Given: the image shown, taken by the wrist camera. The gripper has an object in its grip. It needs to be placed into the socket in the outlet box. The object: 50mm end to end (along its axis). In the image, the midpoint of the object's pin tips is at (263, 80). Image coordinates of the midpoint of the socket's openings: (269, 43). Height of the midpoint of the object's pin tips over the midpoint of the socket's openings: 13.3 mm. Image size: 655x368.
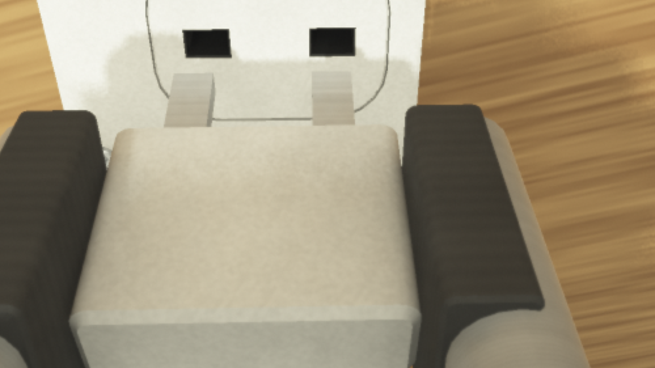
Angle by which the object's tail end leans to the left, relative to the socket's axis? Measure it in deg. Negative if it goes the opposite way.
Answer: -1
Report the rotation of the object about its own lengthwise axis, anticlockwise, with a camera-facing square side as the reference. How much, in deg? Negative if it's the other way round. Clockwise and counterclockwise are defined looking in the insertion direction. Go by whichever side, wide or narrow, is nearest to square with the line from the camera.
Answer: 5
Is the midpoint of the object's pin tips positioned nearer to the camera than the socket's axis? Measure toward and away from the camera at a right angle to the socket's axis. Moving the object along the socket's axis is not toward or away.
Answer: Yes
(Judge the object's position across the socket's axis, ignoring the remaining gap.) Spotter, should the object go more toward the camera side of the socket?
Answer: No
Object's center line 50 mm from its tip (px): (248, 349)
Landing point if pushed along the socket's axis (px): (266, 38)
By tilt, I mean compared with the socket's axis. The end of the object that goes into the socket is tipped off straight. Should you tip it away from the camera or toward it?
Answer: away
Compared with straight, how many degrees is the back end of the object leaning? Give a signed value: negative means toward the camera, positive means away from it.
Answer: +5°
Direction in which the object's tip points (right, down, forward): [-0.02, -0.67, 0.74]
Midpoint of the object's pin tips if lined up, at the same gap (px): (267, 84)
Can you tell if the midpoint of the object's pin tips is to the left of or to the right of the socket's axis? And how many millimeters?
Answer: Left, 0.7 mm
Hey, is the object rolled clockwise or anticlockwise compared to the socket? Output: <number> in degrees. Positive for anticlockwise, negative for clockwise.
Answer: 0
